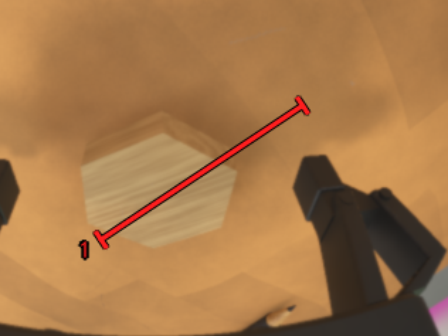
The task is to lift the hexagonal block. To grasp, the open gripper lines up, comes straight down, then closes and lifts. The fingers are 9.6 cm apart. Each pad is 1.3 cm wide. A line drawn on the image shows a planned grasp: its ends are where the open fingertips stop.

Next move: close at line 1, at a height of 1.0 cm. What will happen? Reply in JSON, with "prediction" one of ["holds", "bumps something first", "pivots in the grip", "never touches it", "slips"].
{"prediction": "holds"}
